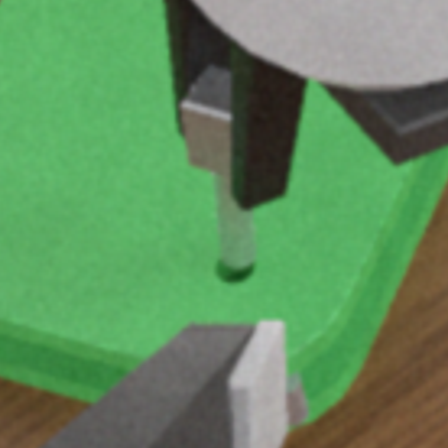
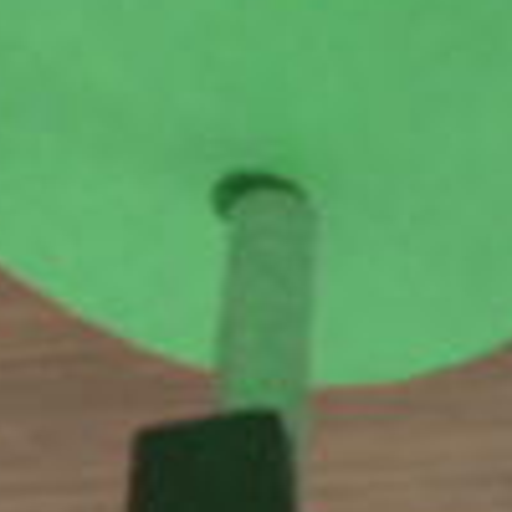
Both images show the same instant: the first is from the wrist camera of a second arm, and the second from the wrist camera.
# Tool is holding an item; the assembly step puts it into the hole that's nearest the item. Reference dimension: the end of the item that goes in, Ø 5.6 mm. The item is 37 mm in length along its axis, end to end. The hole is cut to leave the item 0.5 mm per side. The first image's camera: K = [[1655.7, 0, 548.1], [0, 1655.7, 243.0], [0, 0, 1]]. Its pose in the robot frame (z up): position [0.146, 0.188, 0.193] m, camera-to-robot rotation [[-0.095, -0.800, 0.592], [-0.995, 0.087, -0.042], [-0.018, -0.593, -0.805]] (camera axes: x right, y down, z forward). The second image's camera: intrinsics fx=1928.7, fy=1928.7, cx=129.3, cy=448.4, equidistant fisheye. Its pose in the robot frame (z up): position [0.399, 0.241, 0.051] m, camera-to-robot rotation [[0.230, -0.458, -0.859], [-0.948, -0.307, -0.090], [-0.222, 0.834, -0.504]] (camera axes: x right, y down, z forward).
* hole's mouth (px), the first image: (235, 267)
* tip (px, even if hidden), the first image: (239, 256)
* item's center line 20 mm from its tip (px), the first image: (230, 172)
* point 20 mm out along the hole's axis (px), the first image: (212, 190)
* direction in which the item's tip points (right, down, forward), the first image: [-0.08, 0.65, 0.76]
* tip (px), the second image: (274, 213)
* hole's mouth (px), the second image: (260, 204)
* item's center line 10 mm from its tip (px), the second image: (263, 344)
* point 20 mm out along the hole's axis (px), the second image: (194, 477)
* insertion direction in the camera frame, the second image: [0.22, -0.83, 0.50]
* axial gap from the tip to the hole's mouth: 1.2 mm
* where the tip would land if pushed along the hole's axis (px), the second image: (278, 198)
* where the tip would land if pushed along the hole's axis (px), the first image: (240, 261)
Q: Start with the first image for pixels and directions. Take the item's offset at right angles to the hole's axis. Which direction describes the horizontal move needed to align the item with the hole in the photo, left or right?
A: Left
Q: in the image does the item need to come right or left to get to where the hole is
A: left
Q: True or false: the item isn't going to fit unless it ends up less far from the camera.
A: True
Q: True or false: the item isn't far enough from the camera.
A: False
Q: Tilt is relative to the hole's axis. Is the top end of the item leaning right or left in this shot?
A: Right.
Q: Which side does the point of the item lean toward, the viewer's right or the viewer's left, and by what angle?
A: The viewer's left, 6°
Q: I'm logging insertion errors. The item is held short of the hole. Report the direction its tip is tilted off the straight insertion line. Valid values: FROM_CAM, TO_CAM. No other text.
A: TO_CAM
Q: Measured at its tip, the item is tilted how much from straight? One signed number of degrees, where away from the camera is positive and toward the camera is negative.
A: -2°
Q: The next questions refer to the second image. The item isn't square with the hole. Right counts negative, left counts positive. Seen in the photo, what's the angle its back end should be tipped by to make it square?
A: 6°
